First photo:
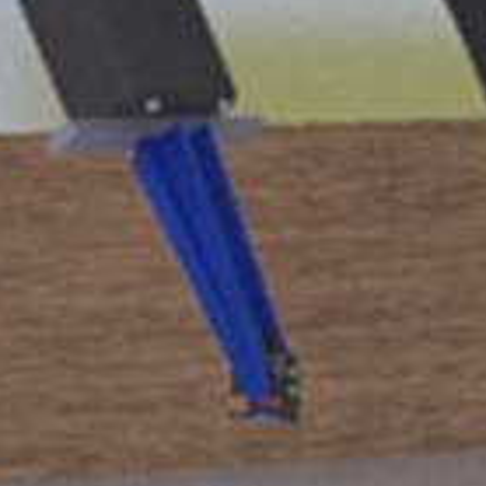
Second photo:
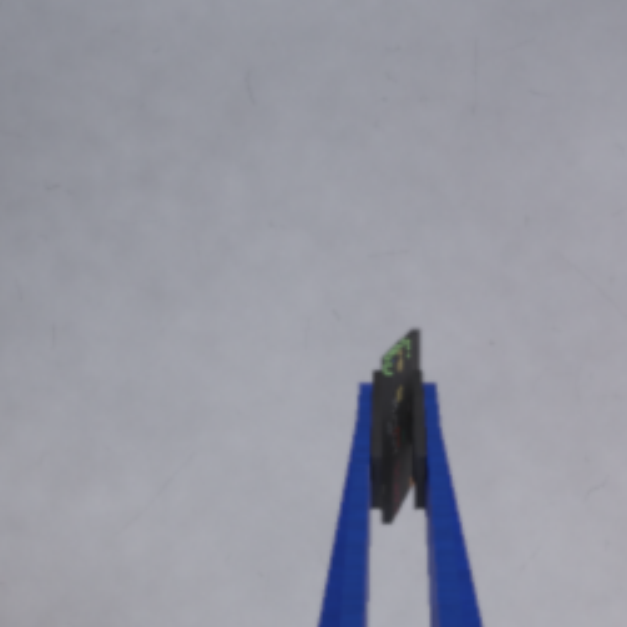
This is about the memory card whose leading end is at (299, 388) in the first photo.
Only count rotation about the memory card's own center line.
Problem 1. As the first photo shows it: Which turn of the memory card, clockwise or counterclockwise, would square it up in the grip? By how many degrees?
14.4° counterclockwise

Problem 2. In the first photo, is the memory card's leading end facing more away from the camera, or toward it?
toward

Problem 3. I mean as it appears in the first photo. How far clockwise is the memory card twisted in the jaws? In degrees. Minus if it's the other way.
14.4
